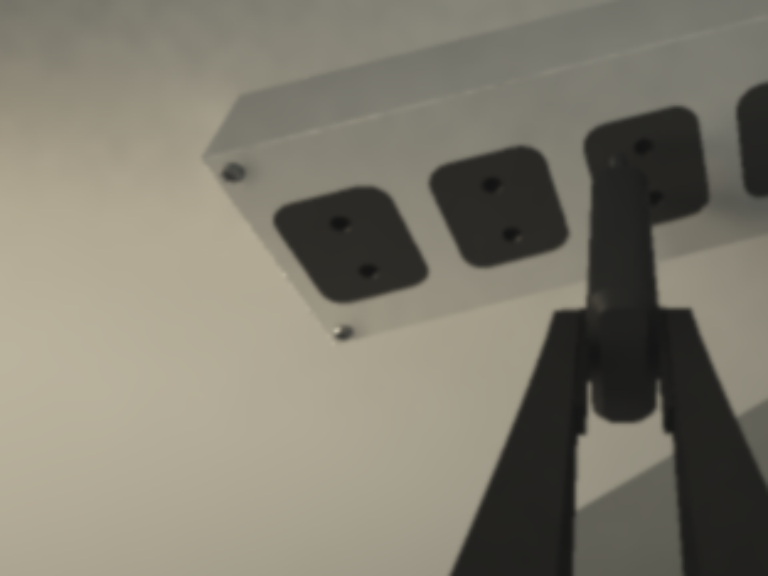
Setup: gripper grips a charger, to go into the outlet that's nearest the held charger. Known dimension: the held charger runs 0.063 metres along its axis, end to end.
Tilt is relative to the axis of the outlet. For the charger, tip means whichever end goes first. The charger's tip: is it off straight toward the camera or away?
Away, by 7°.
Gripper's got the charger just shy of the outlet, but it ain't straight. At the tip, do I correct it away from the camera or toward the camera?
Toward
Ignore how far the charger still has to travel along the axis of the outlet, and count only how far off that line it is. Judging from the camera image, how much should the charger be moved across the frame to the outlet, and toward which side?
9.1 mm toward the right
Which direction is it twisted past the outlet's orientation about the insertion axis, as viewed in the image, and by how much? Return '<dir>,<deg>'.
clockwise,10
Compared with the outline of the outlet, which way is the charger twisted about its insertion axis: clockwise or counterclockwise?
It's twisted clockwise.
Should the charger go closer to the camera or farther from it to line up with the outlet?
Farther
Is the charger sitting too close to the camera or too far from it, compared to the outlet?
Too close
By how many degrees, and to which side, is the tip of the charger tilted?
7° to the right
